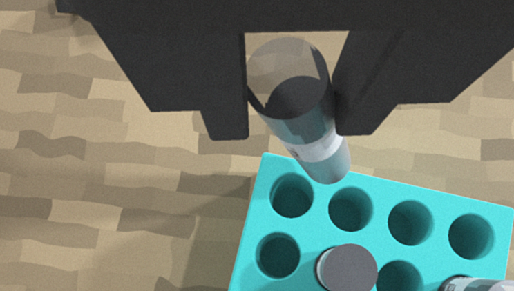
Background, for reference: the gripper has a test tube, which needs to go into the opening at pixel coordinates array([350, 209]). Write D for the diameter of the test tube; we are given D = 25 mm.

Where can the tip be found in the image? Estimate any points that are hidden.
(327, 161)

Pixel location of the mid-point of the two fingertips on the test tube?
(290, 106)

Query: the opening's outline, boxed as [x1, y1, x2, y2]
[327, 186, 373, 232]

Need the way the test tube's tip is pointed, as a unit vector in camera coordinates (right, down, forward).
[0.16, 0.18, 0.97]

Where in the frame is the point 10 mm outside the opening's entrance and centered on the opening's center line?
(352, 207)

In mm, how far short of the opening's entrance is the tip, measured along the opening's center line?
Unclear from nearly end-on: probably 34 to 66 mm. A side view would help.

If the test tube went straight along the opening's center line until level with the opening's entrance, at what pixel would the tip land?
(323, 175)

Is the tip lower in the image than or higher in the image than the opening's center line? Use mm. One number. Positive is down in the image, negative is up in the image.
-20.5

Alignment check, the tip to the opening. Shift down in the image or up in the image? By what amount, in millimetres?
Down, 20.5 mm

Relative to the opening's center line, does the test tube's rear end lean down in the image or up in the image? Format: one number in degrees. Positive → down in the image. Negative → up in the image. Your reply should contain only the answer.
1

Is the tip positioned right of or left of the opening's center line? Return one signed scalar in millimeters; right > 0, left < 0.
-16.4

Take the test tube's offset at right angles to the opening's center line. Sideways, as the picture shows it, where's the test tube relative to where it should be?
Too far left

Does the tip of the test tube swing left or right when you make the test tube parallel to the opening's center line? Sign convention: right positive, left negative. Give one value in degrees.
-9

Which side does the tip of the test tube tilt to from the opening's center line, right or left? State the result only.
Right
